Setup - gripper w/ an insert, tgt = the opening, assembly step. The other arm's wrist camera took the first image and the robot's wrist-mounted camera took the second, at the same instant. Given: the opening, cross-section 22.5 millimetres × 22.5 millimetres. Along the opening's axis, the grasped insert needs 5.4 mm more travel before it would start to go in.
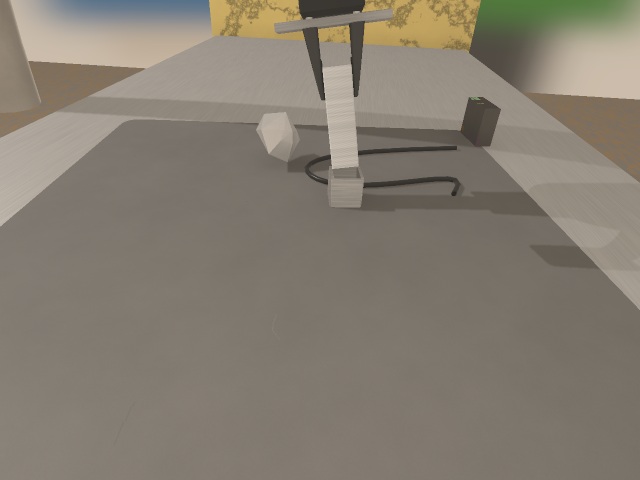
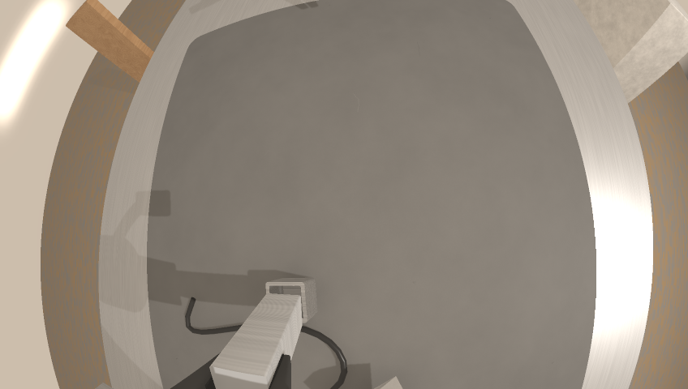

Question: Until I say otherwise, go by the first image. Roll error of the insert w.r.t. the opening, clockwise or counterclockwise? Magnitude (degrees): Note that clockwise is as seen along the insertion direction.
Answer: Clockwise, 5 degrees
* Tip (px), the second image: [284, 310]
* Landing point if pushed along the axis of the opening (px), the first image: [344, 170]
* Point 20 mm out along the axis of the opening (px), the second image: [273, 308]
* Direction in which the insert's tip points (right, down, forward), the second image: [0.00, 0.00, 1.00]
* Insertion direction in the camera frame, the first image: [-0.04, 0.83, 0.56]
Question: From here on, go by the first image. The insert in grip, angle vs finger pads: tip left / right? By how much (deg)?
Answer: 0 degrees
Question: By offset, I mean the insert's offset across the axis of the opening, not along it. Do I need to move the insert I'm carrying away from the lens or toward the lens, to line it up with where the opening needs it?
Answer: I need to move it toward the lens.
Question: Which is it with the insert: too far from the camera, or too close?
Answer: Too far from the camera, 4 mm.
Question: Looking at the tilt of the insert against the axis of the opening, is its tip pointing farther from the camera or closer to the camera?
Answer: Closer
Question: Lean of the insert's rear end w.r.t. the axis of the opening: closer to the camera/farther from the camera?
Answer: Farther
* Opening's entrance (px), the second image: [285, 302]
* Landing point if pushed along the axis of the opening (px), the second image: [287, 308]
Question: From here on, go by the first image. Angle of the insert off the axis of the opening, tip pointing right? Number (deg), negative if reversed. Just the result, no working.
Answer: 10
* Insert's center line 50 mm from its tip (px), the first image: [339, 103]
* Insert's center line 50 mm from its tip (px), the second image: [261, 354]
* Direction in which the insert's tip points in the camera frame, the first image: [0.11, 0.92, 0.37]
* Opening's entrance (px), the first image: [346, 172]
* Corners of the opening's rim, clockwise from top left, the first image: [331, 167], [357, 167], [361, 178], [334, 178]
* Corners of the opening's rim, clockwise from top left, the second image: [269, 285], [300, 285], [303, 319], [271, 317]
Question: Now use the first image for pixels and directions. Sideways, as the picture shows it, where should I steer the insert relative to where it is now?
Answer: Further right
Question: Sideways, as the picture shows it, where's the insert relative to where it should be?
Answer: Too far left
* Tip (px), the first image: [345, 164]
